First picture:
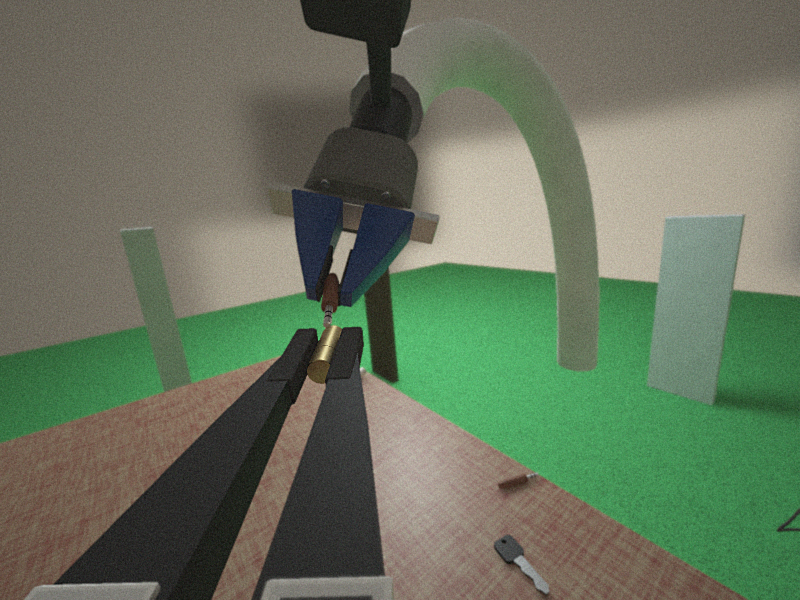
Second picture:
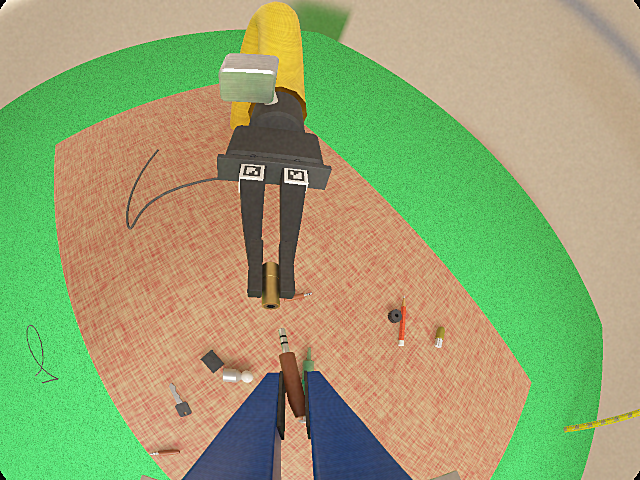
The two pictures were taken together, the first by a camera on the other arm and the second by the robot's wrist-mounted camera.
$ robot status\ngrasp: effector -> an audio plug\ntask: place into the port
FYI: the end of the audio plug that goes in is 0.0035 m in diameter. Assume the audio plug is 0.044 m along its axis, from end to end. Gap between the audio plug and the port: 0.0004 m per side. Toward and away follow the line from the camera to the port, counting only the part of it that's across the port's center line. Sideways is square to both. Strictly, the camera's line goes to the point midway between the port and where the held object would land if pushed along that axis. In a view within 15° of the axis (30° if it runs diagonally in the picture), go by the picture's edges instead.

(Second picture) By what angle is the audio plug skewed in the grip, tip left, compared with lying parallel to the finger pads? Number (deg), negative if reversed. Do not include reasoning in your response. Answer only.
10

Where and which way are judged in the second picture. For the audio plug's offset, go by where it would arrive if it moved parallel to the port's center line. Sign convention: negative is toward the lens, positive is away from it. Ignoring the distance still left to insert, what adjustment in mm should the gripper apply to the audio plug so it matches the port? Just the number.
-2

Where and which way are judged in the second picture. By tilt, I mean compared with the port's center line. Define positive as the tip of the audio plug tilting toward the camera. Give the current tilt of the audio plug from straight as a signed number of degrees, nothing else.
-9

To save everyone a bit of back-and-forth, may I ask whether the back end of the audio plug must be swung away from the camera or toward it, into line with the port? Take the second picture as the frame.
Away

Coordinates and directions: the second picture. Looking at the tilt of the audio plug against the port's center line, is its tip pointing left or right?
left

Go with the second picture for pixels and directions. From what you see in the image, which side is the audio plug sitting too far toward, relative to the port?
The right
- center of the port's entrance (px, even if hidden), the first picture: x=334, y=336
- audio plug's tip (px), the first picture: x=327, y=325
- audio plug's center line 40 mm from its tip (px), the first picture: x=332, y=279
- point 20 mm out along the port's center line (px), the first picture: x=342, y=314
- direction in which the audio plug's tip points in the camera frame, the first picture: [0.11, 0.52, -0.85]
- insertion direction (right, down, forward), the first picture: [0.00, 0.37, -0.93]
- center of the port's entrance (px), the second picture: x=270, y=306
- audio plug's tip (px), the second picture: x=281, y=328
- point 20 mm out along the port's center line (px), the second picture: x=271, y=344
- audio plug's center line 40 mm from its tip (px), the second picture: x=299, y=408
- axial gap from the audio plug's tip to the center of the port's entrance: 1.2 cm
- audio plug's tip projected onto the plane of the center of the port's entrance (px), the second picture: x=280, y=307
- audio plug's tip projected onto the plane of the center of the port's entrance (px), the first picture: x=321, y=339
